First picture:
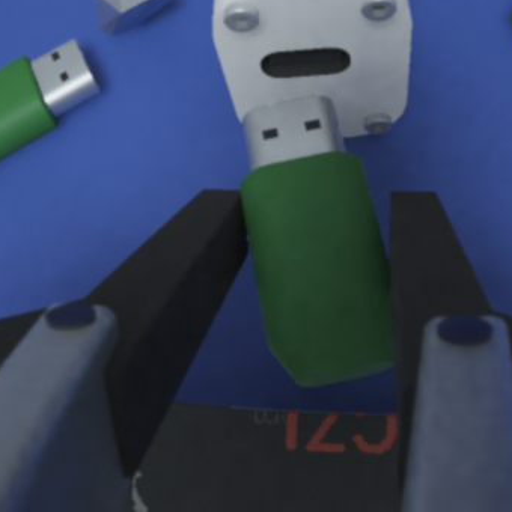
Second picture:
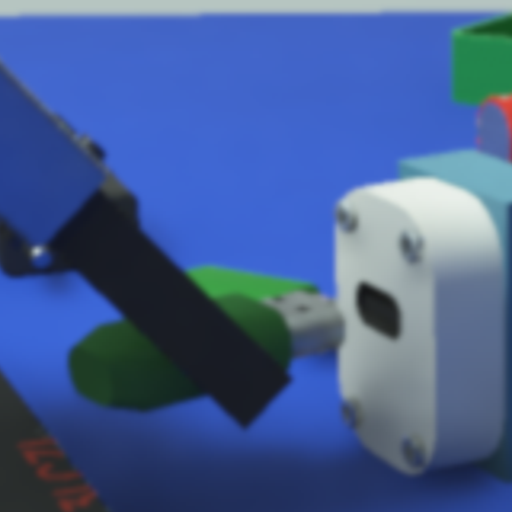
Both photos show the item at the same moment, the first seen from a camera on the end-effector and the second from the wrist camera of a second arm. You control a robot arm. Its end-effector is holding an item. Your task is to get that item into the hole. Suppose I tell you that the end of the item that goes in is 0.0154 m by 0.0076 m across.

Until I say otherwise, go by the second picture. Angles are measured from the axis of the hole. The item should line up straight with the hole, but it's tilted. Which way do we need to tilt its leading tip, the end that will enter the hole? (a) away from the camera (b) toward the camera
b
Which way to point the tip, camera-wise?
Toward the camera.
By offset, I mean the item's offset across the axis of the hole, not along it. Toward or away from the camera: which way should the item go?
Toward the camera
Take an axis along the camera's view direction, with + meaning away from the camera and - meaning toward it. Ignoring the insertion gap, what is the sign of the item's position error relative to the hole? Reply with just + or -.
+
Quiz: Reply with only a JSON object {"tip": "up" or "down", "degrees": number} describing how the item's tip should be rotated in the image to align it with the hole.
{"tip": "down", "degrees": 3}
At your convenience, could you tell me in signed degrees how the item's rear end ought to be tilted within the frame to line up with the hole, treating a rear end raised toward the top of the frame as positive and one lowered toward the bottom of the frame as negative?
+3°
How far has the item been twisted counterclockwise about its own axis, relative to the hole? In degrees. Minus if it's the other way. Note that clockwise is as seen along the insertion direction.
0
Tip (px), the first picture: (288, 113)
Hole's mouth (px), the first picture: (305, 63)
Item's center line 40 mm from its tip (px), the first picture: (339, 347)
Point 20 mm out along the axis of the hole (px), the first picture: (310, 166)
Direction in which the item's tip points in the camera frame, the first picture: [-0.23, -0.85, 0.48]
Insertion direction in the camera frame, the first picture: [-0.08, -0.87, 0.49]
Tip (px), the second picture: (318, 319)
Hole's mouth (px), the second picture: (378, 310)
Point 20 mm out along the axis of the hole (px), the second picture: (270, 330)
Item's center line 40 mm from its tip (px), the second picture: (111, 370)
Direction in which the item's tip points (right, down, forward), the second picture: [0.85, -0.19, 0.50]
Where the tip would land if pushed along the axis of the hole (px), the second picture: (368, 310)
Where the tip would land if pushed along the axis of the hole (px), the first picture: (286, 67)
